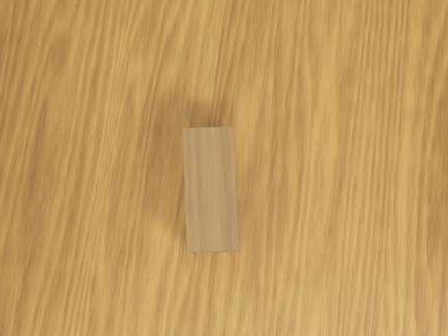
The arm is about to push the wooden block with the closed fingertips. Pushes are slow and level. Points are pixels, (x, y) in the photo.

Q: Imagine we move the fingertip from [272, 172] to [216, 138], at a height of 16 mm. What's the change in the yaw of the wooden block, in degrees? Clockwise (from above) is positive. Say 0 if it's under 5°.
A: -25
